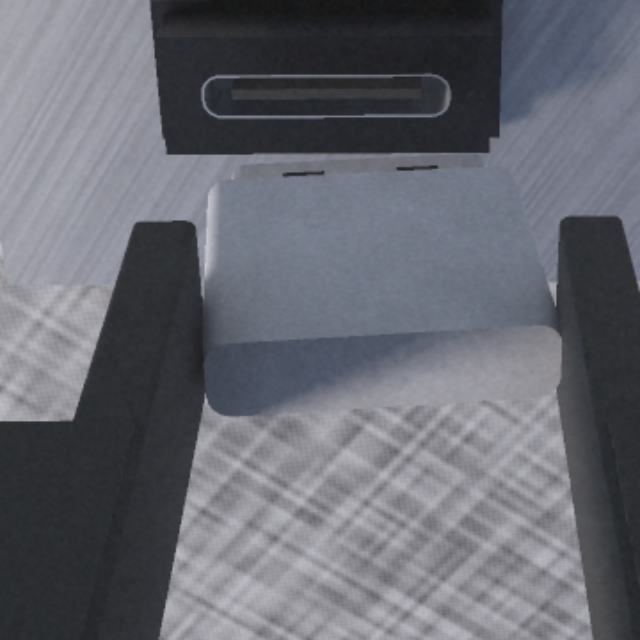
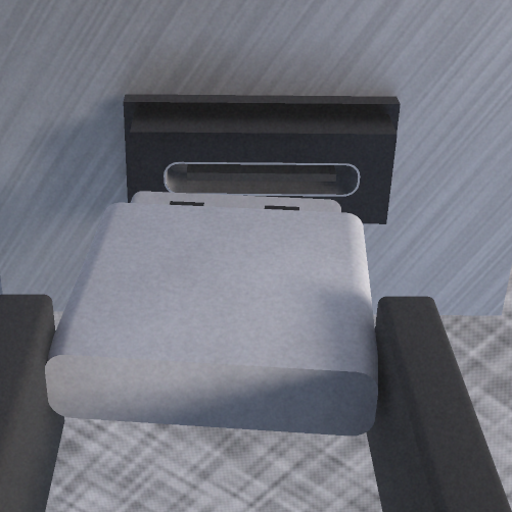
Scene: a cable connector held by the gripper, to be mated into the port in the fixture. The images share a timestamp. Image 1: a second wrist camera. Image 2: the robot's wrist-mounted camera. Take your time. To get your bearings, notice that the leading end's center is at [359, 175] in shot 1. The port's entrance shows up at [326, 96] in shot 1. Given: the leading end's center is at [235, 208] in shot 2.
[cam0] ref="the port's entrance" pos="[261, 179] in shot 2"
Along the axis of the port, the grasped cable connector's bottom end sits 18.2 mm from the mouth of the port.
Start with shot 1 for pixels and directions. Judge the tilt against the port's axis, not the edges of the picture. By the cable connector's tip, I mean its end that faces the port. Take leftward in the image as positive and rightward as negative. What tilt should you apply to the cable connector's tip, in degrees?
-5°

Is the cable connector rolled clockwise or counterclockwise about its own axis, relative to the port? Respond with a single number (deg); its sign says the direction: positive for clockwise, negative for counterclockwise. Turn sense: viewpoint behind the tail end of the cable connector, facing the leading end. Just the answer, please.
0

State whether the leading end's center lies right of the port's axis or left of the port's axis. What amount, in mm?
right, 6 mm

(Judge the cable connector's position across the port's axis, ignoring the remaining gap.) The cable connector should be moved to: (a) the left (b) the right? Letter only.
a

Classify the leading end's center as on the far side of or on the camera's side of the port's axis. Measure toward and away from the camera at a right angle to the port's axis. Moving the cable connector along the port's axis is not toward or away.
far side
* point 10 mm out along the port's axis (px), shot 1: [323, 125]
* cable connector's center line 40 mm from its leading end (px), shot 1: [380, 334]
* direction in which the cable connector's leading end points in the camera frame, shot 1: [-0.10, -0.50, 0.86]
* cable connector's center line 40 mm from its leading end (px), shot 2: [214, 357]
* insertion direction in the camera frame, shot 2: [0.01, -0.49, 0.87]
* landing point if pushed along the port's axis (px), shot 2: [233, 161]
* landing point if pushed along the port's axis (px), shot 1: [362, 119]

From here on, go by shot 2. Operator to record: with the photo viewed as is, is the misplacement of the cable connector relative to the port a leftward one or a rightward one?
Leftward
